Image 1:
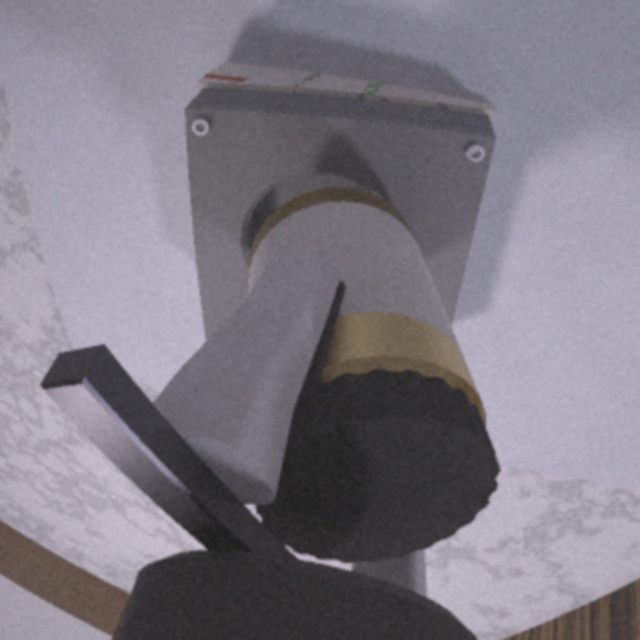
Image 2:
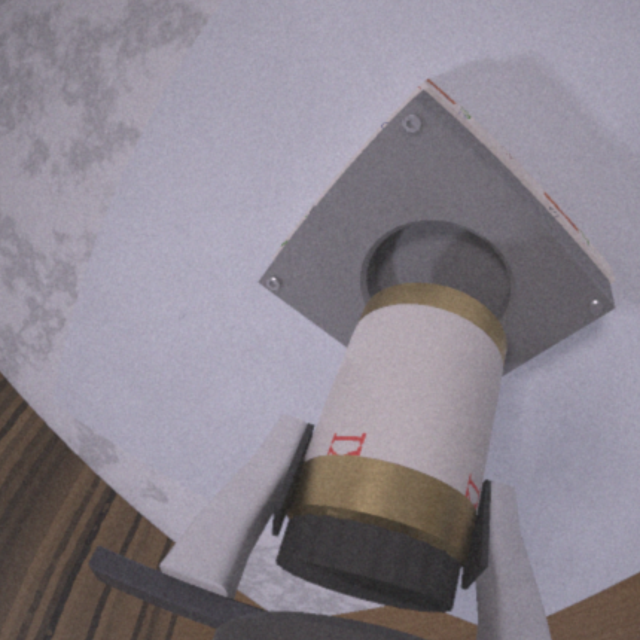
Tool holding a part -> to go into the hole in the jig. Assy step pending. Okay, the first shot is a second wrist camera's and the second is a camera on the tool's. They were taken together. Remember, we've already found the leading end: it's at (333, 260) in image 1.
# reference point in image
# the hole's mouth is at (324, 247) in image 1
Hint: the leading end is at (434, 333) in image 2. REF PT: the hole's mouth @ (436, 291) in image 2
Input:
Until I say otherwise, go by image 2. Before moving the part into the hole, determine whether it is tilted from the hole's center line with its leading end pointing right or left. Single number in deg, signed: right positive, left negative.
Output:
+2
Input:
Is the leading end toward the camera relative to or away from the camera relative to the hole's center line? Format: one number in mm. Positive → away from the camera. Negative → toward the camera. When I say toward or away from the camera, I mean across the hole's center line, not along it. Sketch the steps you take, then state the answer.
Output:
Image 2: leading end at (434, 333), hole at (436, 291)
Image 1: leading end at (333, 260), hole at (324, 247)
Let g be the gap along the axis, d the offset away from image 2's camera, and s the offset to the right in image 2
s ≈ 3.2 mm
In image 2 it looks 14.5 mm out along the axis: 0.57 g + 0.82 d - 0.01 s = 14.5
In image 1 it looks 3.3 mm out along the axis: 0.57 g - 0.49 d - 0.66 s = 3.3
Solving: g = 15.5 mm, d = 7.0 mm
Answer: +7.0
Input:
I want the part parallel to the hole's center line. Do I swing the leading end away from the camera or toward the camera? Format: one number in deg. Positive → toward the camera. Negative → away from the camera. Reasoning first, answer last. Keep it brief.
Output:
If it were straight, the part would be seen about 39° from end-on
It's seen about 51° from end-on
Its tail end leans 51 - 39 = 12° away from the camera, so its leading end points toward the camera
Answer: -12
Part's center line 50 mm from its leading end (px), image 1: (353, 366)
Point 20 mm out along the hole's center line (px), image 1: (317, 283)
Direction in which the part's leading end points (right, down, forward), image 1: [-0.24, -0.61, 0.75]
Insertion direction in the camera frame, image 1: [-0.04, -0.67, 0.75]
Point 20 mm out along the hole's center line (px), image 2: (427, 323)
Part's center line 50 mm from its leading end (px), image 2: (397, 458)
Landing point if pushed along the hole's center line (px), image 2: (440, 307)
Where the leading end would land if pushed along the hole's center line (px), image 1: (337, 233)
